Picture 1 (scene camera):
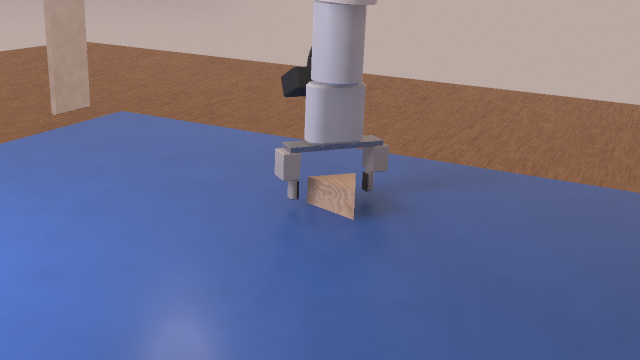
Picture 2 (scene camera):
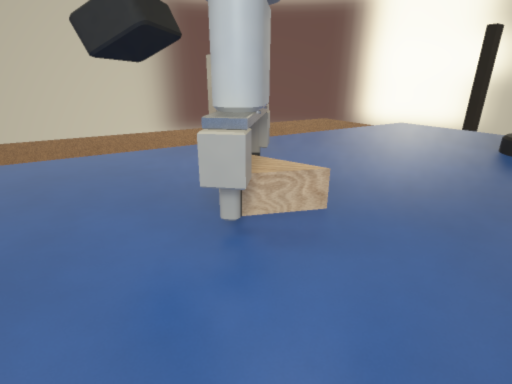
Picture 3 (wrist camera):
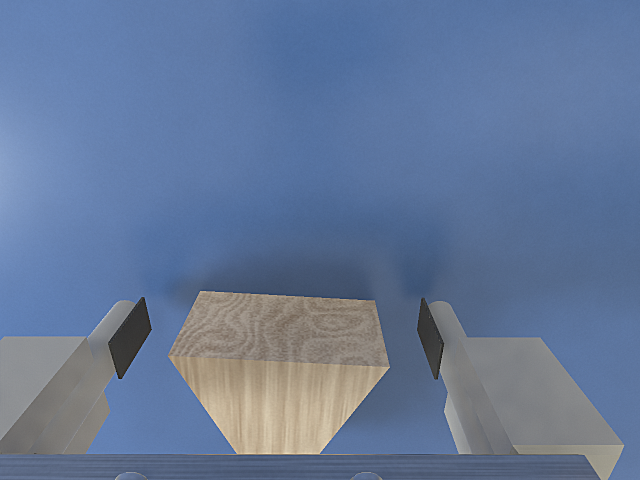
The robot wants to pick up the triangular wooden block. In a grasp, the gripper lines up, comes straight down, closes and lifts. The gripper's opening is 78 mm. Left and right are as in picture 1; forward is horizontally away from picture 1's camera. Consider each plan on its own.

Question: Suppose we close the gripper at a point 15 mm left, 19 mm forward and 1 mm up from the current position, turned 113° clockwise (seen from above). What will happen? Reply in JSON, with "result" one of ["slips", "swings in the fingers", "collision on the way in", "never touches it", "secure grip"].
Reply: {"result": "collision on the way in"}

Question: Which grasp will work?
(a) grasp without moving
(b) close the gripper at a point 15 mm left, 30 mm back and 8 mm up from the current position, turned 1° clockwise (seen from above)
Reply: (a)

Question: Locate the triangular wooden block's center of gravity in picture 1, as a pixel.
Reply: (338, 193)
